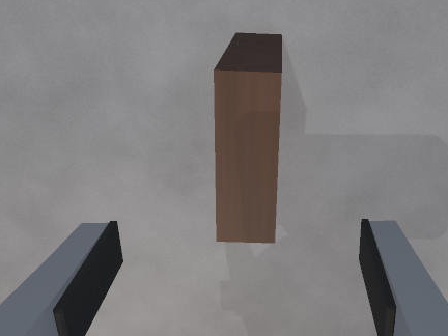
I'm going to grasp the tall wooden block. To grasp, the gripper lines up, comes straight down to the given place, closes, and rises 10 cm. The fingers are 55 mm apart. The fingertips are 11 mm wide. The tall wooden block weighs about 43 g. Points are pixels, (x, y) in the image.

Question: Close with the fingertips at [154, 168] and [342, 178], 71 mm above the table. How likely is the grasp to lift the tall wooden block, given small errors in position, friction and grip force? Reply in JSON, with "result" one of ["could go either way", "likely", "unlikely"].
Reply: {"result": "unlikely"}
